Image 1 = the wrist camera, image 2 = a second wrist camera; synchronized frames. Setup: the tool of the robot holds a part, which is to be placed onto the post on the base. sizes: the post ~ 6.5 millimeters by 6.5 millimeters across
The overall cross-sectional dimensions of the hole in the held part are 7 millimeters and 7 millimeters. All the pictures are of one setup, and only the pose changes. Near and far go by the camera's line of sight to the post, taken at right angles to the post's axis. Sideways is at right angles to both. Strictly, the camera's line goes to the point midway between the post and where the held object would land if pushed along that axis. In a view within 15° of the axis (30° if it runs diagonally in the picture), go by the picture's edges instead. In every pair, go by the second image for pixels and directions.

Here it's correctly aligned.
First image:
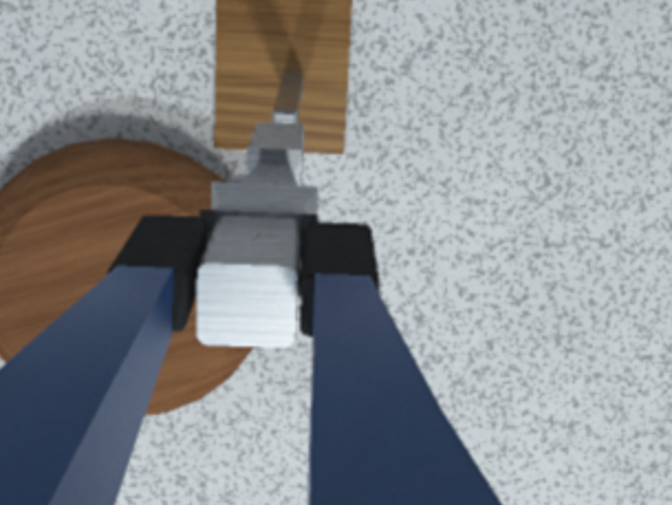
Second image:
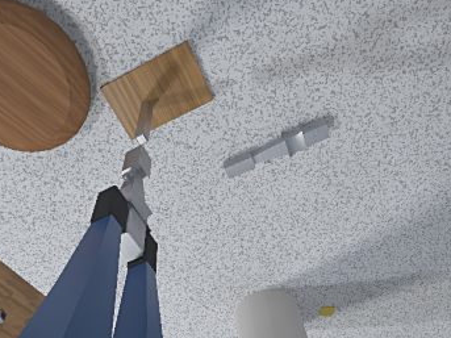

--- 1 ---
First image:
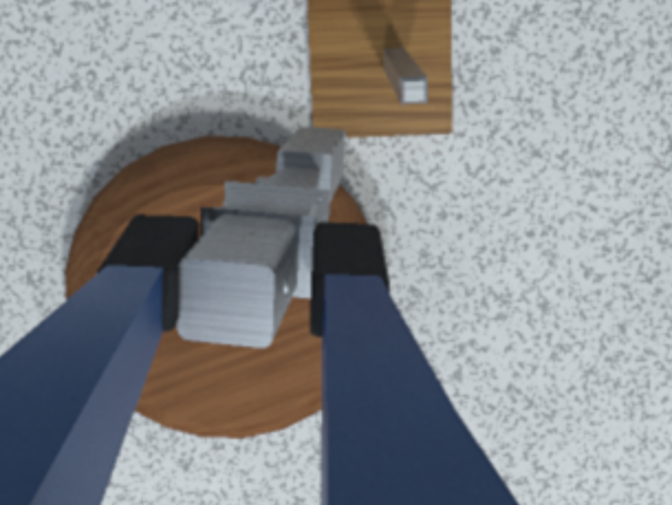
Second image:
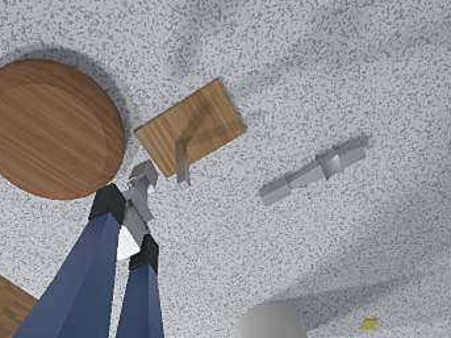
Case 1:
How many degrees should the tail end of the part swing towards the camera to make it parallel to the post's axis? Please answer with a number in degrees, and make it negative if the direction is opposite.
-6.8

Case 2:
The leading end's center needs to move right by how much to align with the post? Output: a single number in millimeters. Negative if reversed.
+23

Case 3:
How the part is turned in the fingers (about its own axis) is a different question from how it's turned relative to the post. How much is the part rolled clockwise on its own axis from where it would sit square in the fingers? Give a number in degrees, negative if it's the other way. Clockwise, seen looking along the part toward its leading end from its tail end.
-0.1

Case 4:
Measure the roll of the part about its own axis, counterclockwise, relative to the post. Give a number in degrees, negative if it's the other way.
-5.1

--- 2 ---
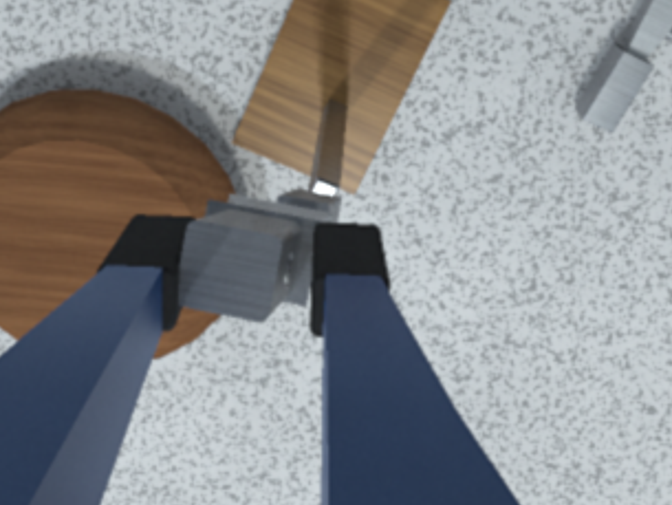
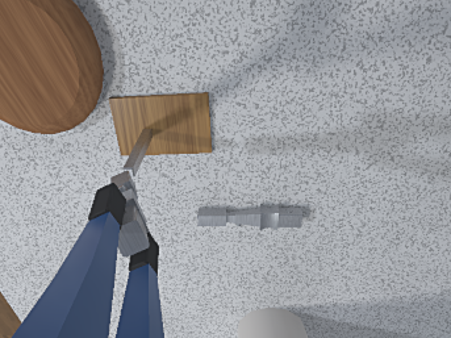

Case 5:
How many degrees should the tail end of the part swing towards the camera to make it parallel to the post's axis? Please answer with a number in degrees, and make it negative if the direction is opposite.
-20.4

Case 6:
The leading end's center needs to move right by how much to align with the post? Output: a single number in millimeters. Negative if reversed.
+1

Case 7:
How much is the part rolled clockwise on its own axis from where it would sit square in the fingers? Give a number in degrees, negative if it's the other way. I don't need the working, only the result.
+7.8

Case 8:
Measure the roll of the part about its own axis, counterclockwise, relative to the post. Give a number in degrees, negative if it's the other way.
+15.2

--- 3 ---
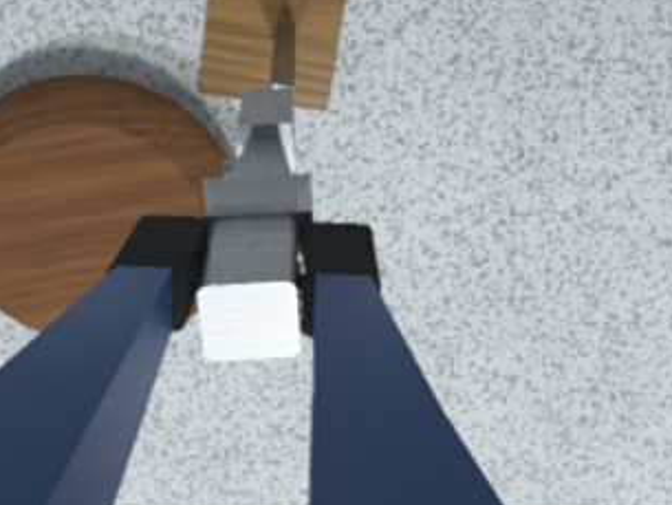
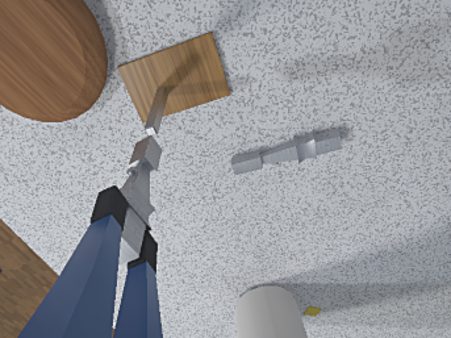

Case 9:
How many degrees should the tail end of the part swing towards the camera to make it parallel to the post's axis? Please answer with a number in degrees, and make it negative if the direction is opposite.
0.0

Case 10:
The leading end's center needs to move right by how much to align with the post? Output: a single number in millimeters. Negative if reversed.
-1

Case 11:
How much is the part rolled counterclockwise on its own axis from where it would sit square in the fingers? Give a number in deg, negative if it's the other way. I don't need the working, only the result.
+5.0

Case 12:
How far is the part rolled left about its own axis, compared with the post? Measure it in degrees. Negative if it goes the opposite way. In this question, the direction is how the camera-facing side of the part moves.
+11.1

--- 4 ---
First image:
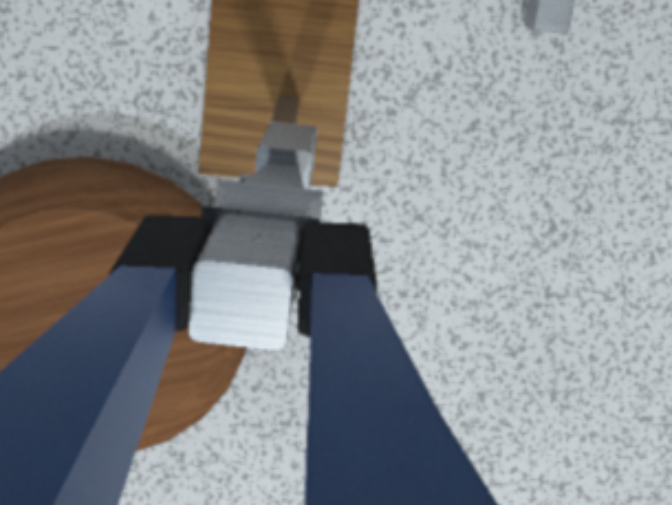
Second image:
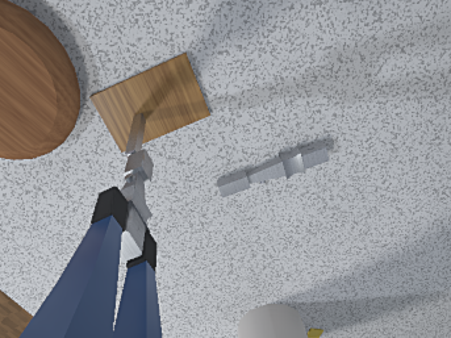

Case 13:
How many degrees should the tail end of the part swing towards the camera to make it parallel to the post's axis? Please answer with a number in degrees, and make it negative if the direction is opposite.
-1.9

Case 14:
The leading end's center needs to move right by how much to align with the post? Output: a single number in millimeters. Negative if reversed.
-5

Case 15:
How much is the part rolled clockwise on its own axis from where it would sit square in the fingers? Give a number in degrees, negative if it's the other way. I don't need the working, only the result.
+3.2

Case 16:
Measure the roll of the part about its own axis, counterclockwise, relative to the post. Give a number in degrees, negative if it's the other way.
+0.2

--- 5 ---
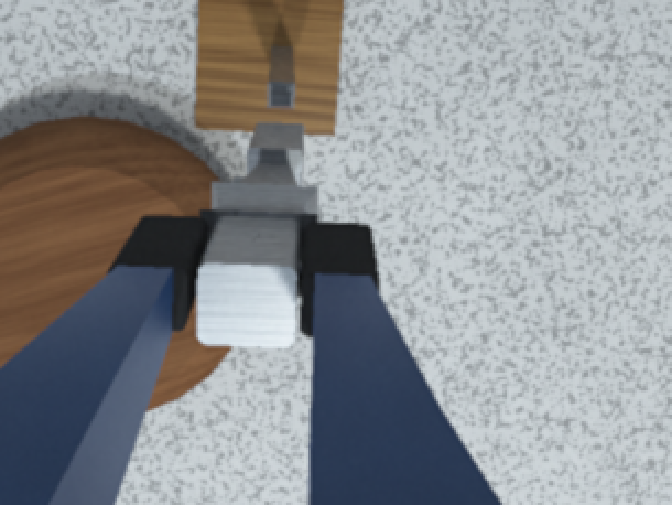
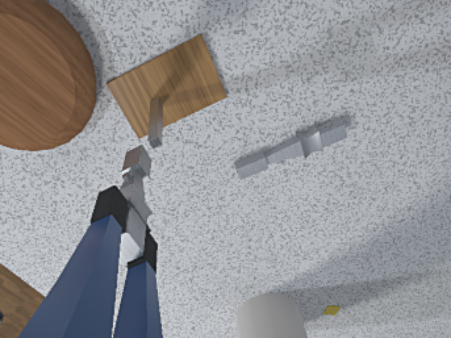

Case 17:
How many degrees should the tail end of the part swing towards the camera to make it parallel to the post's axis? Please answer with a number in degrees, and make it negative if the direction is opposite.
-2.4

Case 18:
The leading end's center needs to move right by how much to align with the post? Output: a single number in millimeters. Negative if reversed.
+9

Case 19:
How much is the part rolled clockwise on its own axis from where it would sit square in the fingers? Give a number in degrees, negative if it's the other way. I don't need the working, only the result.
0.0

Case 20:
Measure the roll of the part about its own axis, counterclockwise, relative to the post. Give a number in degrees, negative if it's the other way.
+1.0
